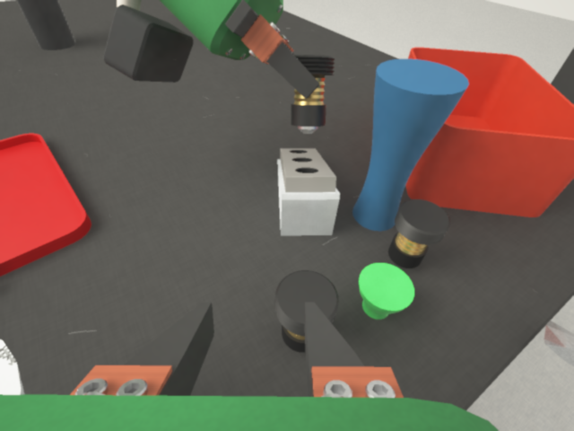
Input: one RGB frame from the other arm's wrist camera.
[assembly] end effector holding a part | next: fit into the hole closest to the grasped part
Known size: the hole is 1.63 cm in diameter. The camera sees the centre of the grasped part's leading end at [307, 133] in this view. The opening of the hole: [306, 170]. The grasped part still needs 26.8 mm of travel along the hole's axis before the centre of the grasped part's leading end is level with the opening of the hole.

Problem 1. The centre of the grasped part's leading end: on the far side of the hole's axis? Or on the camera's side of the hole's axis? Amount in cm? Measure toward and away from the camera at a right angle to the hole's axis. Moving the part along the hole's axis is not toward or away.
Hard to tell from this view: somewhere between 0.70 cm to the camera's side and 0.60 cm to the far side. A closer look or another angle would help.
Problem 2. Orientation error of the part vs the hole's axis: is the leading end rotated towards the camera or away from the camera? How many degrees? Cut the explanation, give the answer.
0 degrees
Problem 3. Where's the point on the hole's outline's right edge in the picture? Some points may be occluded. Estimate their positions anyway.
[317, 170]
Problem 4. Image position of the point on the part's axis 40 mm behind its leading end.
[309, 70]
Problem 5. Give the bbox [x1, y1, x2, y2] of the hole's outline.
[295, 167, 317, 173]
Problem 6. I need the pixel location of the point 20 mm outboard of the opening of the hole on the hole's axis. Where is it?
[307, 142]
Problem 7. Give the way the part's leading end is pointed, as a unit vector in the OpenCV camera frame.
[-0.01, 0.92, 0.39]
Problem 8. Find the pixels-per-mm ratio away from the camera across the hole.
0.3
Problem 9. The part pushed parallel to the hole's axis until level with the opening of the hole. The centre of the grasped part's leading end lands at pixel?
[306, 170]
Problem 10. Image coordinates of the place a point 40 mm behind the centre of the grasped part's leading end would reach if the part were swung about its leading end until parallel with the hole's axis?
[309, 70]
